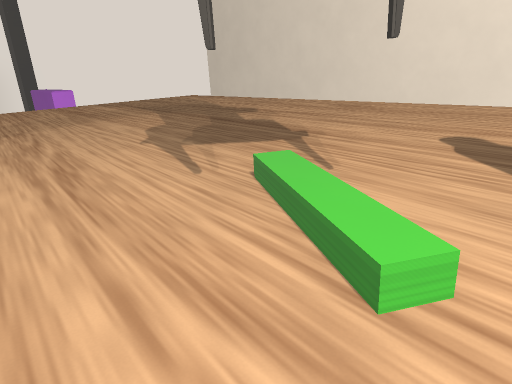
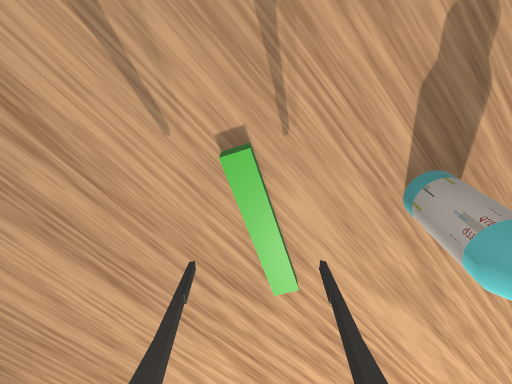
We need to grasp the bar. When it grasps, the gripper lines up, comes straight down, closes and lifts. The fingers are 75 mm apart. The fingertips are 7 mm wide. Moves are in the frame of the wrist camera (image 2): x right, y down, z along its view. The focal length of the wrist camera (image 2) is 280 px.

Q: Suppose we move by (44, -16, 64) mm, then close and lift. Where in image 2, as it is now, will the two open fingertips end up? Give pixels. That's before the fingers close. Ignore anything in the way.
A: (264, 225) and (354, 225)

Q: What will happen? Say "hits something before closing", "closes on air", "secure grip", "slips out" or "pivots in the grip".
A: hits something before closing

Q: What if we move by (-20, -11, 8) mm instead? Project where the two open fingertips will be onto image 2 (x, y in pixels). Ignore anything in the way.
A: (166, 245) and (285, 244)

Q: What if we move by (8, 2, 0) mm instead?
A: (208, 268) and (332, 268)

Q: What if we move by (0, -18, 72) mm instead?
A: (213, 222) and (300, 222)

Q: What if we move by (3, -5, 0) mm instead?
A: (200, 257) and (324, 256)
